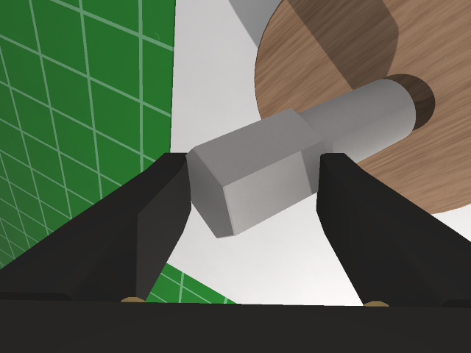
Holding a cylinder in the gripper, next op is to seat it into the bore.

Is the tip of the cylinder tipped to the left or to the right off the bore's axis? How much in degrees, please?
Right, 26.2 degrees

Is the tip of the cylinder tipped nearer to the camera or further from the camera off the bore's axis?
Nearer

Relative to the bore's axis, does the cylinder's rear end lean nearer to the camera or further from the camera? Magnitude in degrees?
Further, 8.2 degrees

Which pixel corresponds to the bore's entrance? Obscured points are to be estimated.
(400,104)

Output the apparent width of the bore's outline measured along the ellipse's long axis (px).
67 px

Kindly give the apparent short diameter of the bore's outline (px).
58 px

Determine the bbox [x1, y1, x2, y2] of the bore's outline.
[368, 73, 435, 132]

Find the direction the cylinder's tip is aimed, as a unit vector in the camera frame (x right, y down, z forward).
[0.83, -0.38, 0.41]

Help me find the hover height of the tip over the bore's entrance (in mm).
10 mm

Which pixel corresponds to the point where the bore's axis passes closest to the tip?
(396,112)

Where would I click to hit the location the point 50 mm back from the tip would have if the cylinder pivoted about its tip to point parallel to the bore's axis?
(357,168)

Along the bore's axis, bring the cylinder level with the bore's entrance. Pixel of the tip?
(391,102)
